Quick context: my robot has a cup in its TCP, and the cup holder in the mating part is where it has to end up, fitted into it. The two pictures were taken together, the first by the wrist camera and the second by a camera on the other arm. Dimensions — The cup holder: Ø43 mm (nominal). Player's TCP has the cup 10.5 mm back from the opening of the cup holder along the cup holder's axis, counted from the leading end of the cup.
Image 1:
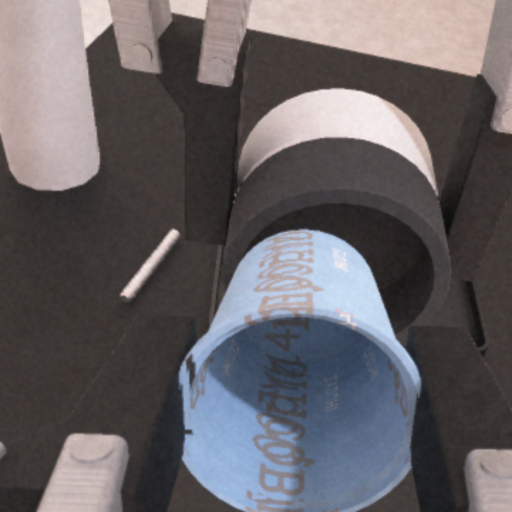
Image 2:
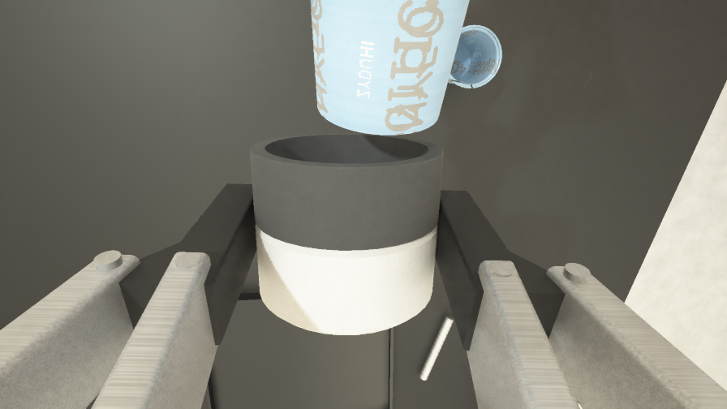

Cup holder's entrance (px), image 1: [336, 284]
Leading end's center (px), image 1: [303, 300]
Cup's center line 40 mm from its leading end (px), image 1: [299, 407]
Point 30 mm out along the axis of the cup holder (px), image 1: [337, 389]
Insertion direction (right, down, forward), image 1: [0.01, -0.73, 0.69]
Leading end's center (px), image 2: [378, 107]
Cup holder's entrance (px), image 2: [347, 146]
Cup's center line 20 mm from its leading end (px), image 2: [386, 20]
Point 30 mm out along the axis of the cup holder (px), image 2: [348, 23]
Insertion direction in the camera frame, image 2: [-0.01, 0.95, 0.31]
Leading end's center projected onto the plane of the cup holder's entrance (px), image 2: [376, 149]
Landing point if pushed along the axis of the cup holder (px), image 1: [304, 266]

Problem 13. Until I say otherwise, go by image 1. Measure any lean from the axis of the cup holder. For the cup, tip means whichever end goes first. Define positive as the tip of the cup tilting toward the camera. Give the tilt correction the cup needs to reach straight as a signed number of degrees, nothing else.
19

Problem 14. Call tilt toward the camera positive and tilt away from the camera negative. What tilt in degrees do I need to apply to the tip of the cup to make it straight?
+19°

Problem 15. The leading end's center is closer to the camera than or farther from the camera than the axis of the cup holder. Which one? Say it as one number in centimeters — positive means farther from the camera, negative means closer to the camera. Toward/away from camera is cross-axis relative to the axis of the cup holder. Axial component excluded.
-0.49

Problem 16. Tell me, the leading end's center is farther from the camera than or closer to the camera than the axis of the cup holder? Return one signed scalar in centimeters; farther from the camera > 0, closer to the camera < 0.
-0.49

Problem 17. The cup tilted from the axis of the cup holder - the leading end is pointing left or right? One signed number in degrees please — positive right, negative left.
-1

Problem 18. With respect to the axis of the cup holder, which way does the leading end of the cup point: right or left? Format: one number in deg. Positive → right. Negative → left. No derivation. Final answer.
-1

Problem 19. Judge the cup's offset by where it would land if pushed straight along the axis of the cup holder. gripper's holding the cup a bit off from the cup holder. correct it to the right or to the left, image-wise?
to the right

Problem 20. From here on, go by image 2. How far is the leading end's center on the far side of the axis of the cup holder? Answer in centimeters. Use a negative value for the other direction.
-0.35
